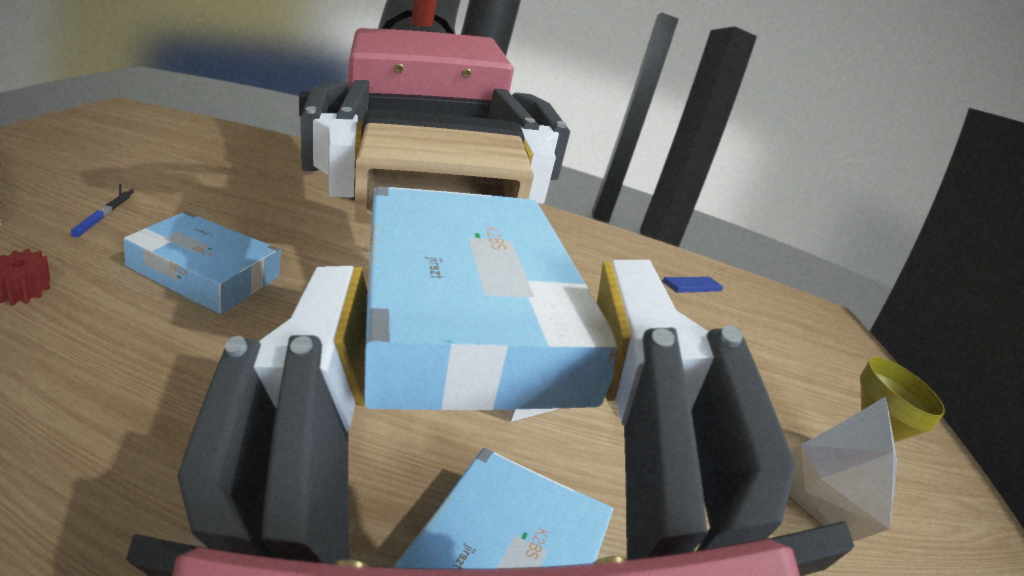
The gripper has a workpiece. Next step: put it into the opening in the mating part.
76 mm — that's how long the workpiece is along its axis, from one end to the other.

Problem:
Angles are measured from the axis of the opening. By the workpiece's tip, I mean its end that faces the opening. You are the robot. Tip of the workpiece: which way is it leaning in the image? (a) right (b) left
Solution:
b

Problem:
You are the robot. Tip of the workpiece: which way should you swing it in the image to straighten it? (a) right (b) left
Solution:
a

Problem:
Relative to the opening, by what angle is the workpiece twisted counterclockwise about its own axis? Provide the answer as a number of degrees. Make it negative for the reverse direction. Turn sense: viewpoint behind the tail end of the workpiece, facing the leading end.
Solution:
-1.7

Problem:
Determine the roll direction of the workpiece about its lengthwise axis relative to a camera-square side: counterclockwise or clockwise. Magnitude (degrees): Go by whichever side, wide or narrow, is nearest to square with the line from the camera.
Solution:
Clockwise, 20.8°

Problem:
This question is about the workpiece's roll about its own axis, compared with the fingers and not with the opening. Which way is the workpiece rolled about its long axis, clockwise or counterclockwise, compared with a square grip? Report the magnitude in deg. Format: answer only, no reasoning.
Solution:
Clockwise, 11.1°

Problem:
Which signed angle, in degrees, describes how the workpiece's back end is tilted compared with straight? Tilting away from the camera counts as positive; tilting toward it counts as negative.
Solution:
-7.6°

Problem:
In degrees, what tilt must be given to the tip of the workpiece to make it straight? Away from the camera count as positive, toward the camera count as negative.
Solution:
-7.6°

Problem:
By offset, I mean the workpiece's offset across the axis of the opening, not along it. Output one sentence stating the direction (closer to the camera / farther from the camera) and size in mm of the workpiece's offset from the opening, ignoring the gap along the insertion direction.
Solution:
The workpiece is 2.6 mm closer to the camera.
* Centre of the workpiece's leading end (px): [454, 217]
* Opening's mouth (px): [442, 196]
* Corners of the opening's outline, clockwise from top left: [367, 168], [521, 180], [511, 224], [366, 214]
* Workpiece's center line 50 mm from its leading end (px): [476, 306]
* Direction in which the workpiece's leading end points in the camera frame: [-0.20, -0.54, 0.82]
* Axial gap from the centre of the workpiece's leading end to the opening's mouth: 18.2 mm
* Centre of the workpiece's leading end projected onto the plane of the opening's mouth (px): [451, 189]
